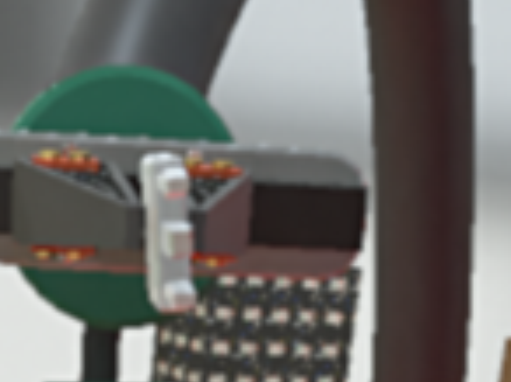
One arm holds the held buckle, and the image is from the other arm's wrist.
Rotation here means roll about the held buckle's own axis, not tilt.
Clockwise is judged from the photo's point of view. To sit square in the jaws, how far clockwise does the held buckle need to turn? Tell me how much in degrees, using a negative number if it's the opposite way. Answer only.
7.0
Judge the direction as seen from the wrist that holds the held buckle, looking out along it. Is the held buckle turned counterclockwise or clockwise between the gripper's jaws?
clockwise
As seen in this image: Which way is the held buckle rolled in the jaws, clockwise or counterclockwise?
counterclockwise
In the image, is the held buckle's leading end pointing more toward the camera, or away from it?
toward
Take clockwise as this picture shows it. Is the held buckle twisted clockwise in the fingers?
no
